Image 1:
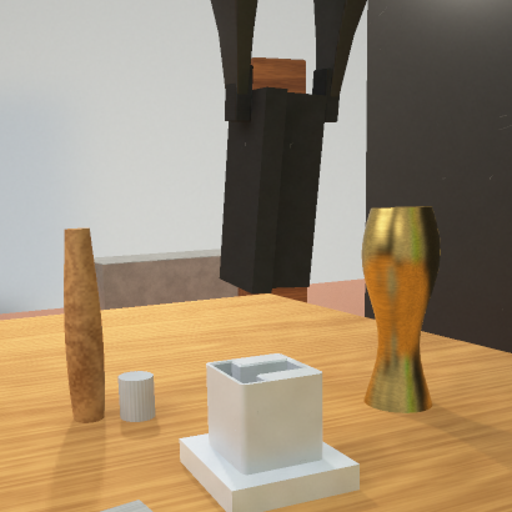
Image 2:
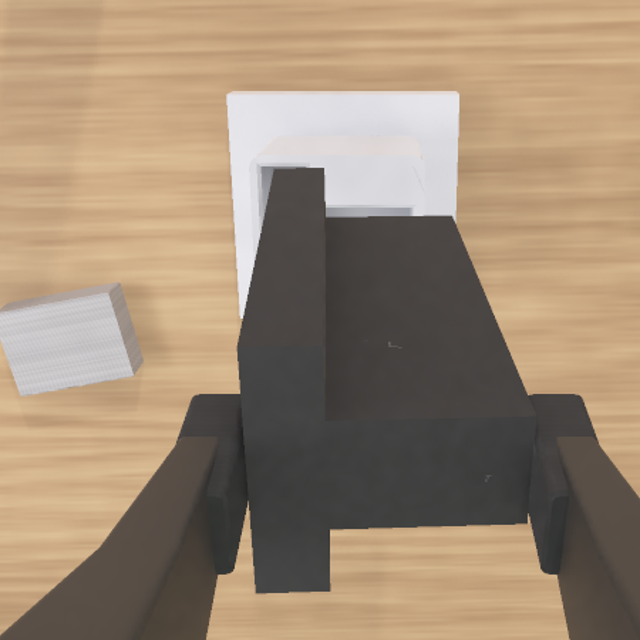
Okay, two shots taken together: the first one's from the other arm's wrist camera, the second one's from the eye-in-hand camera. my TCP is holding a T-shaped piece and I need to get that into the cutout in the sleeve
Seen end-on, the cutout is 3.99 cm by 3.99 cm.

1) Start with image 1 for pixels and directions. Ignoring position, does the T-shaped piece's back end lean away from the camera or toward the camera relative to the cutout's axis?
Toward
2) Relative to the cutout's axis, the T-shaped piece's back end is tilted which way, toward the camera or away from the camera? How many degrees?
3° toward
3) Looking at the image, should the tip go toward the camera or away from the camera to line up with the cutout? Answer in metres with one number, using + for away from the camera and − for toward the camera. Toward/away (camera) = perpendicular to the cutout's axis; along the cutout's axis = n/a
-0.0097
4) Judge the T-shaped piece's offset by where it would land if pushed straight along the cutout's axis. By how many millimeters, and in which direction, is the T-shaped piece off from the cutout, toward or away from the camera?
9.7 mm away from the camera
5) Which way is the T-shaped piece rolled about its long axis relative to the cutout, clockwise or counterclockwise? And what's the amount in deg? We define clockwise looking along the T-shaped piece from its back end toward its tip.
0°
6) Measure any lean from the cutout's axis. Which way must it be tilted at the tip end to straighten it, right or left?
right
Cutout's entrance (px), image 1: (262, 367)
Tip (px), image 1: (268, 284)
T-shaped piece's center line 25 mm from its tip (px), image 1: (272, 237)
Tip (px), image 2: (365, 254)
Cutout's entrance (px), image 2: (338, 242)
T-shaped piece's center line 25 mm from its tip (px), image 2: (369, 293)
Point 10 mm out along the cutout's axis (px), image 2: (336, 251)
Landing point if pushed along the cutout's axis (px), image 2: (368, 218)
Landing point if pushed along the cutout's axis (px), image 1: (269, 362)
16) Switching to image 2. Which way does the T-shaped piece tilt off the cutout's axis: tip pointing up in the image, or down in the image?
Up
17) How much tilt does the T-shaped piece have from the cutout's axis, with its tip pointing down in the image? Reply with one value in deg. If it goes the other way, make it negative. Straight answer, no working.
-5
